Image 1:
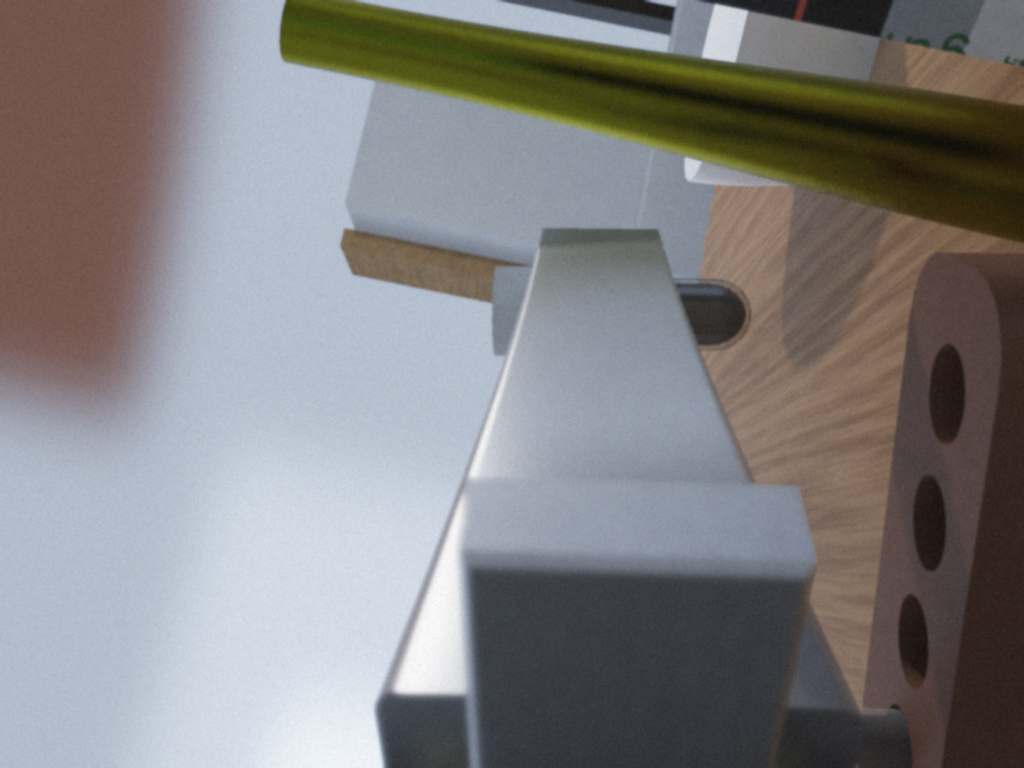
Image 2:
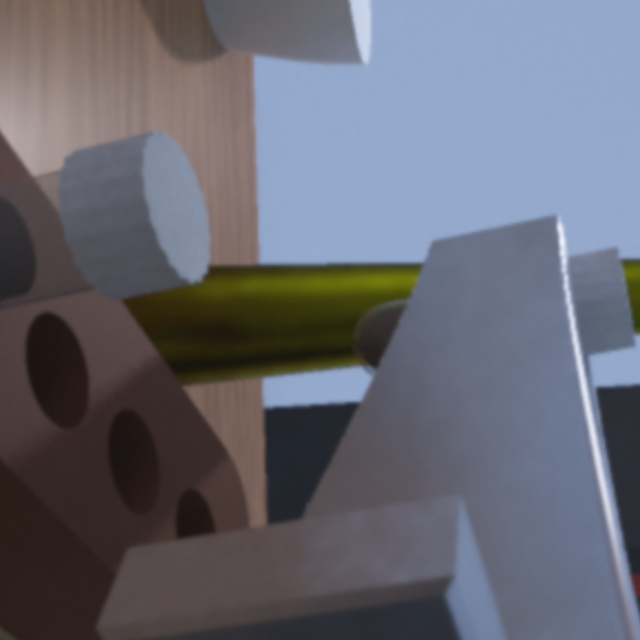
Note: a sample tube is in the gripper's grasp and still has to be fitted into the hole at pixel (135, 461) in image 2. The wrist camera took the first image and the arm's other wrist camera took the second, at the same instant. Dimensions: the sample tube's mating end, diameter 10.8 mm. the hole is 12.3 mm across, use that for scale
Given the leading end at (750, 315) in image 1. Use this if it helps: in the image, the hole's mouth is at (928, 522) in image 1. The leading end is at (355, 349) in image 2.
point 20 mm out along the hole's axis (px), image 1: (768, 518)
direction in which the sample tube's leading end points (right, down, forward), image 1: [1.00, 0.02, -0.06]
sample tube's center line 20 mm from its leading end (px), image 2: (495, 322)
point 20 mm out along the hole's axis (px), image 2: (299, 432)
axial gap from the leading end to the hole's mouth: 19.5 mm
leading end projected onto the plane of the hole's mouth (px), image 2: (225, 374)
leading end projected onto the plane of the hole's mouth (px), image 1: (884, 317)
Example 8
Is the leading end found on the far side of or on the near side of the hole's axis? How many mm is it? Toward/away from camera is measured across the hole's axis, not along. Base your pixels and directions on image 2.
33.3 mm to the far side
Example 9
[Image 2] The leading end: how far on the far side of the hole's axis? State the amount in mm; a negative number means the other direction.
33.3
